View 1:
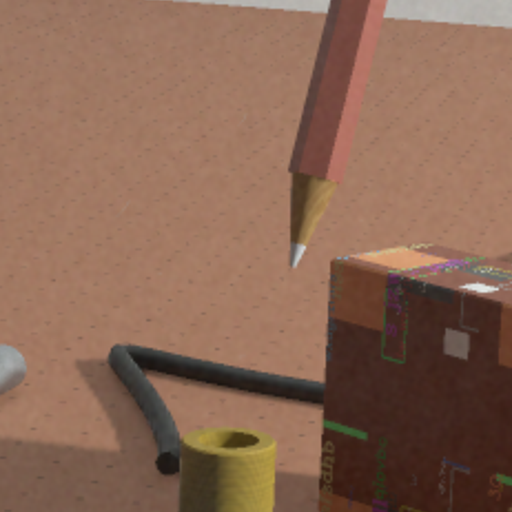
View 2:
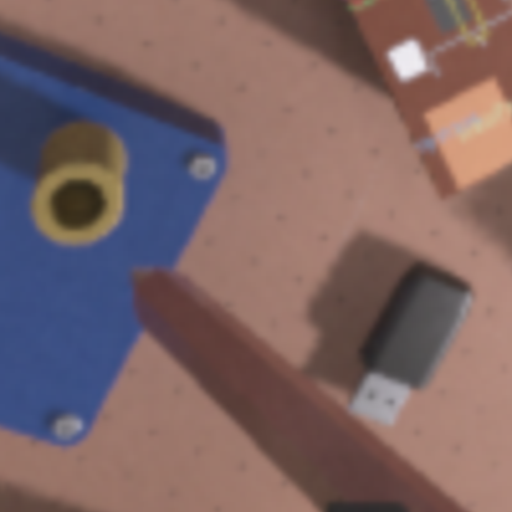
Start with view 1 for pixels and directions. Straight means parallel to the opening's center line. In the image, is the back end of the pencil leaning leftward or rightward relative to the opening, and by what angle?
Rightward, 11°
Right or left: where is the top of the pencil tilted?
right
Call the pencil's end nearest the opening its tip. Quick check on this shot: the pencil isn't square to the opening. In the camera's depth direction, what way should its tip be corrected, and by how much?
Away from the camera, 16°
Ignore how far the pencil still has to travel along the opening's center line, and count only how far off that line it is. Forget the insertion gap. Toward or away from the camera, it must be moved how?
Toward the camera
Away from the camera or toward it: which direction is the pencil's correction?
Toward the camera.
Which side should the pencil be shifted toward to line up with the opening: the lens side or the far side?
the lens side
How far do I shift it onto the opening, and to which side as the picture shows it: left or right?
10.2 mm to the left
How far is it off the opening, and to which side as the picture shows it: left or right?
10.2 mm to the right
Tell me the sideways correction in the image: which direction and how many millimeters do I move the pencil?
Left, 10.2 mm
